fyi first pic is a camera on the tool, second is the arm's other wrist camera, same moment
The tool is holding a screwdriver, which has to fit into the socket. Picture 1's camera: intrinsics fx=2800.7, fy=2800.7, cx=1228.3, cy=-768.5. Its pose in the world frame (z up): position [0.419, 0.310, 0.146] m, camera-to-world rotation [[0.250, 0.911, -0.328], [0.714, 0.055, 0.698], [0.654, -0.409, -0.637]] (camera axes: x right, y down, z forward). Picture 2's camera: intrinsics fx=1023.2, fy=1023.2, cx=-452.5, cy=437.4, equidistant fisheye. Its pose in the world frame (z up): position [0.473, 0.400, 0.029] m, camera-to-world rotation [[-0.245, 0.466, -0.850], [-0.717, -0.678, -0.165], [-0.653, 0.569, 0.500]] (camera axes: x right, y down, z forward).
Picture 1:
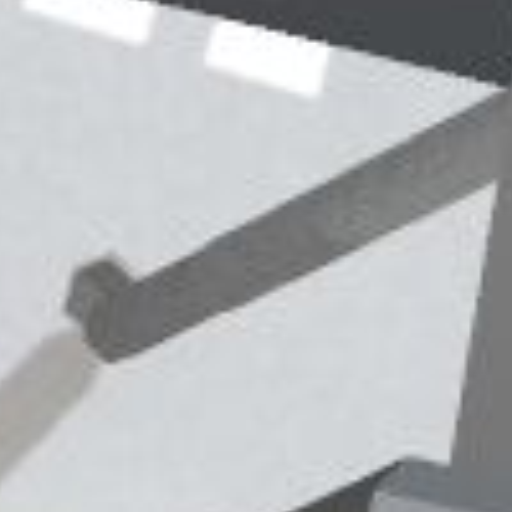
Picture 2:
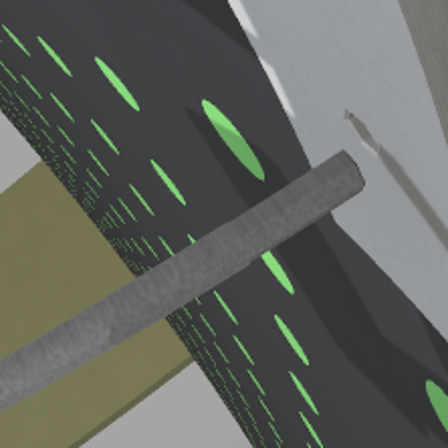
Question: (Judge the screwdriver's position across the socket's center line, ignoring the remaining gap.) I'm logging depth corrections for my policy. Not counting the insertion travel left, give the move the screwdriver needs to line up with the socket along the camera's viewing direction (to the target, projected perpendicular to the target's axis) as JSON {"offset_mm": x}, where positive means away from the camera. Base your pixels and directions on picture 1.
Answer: {"offset_mm": 1.0}
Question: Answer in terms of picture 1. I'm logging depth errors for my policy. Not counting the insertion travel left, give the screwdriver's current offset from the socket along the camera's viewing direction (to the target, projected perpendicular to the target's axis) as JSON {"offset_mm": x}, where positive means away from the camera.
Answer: {"offset_mm": -1.0}
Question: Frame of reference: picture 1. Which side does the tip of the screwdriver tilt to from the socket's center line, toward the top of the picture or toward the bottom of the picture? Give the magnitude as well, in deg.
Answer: 3° down
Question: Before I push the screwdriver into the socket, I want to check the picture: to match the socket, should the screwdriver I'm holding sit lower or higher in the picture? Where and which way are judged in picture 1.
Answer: higher
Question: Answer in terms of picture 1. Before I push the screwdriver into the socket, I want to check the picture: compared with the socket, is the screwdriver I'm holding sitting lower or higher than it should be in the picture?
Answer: lower
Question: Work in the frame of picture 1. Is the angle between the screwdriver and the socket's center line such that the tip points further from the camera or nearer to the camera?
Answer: nearer
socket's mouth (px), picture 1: (103, 295)
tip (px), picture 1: (113, 330)
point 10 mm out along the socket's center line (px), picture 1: (192, 258)
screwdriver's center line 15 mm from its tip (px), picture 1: (283, 244)
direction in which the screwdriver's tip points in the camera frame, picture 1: [-0.70, 0.46, 0.54]
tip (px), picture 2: (354, 169)
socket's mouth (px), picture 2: (361, 133)
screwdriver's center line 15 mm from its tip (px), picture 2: (177, 280)
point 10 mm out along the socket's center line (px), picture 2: (258, 221)
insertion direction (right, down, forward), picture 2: [0.65, -0.57, -0.50]
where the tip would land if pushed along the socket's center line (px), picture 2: (378, 148)
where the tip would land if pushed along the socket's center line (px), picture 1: (92, 338)
